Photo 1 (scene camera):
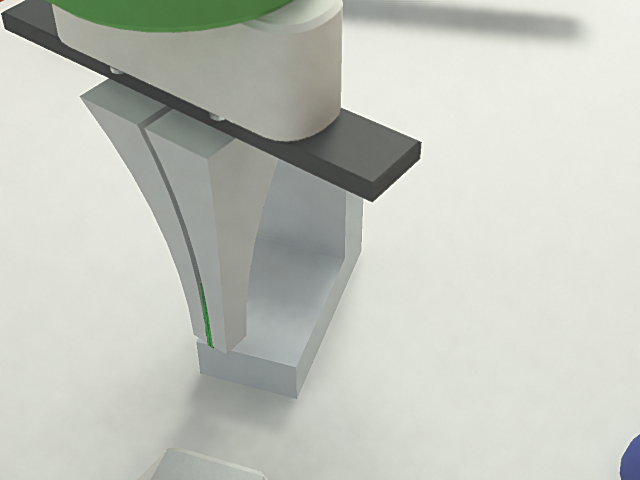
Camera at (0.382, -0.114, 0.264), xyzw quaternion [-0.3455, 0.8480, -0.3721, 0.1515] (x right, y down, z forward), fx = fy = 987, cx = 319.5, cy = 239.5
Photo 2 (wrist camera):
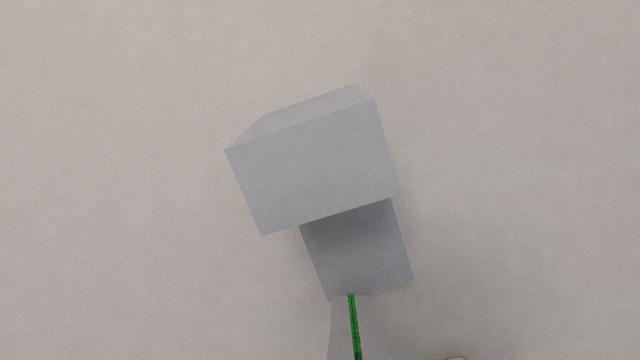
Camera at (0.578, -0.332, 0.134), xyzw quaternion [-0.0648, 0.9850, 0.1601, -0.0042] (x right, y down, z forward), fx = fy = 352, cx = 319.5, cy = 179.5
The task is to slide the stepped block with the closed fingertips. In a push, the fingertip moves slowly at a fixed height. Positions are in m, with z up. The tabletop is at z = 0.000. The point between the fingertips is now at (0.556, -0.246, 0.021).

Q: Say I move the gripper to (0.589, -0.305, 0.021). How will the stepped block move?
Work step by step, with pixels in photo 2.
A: The push goes from (350, 304) to (280, 143).
In photo 2, it goes mostly up.
The center of mass is at (331, 180).
The push's line passes left of the center of mass.
Pushing up, left of the center of mass, turns it clockwise.
Answer: It slides, and turns clockwise by about 20° (seen from above).

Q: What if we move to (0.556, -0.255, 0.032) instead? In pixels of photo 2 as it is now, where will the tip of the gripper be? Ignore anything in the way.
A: (356, 302)

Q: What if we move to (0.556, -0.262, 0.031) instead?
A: (359, 283)

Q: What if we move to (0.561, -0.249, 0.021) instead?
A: (338, 296)
